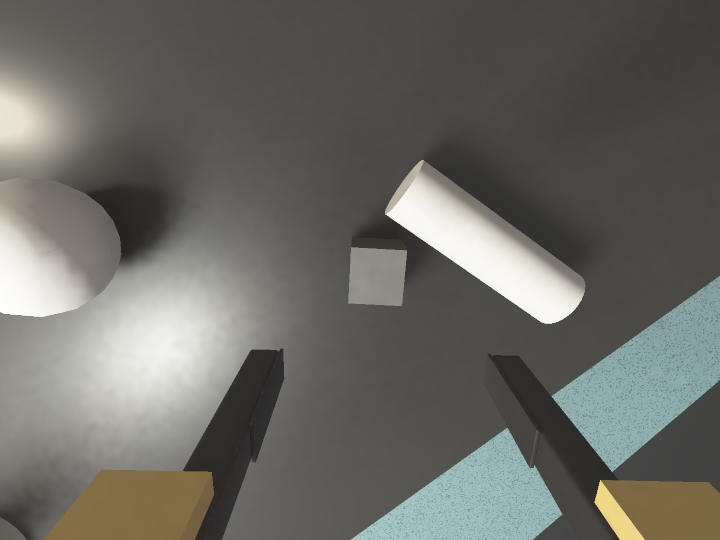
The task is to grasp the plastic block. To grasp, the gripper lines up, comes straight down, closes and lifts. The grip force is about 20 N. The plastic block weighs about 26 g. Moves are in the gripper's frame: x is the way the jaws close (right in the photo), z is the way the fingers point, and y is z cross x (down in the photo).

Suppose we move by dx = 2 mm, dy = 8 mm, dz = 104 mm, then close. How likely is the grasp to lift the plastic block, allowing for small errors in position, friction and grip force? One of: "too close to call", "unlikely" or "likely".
likely

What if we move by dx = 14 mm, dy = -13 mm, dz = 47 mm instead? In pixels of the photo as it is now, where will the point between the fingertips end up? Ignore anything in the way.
[410, 284]

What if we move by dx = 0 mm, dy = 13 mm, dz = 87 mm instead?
[373, 304]

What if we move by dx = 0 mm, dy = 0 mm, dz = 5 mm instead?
[383, 358]

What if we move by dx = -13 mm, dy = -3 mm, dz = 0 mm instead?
[346, 355]
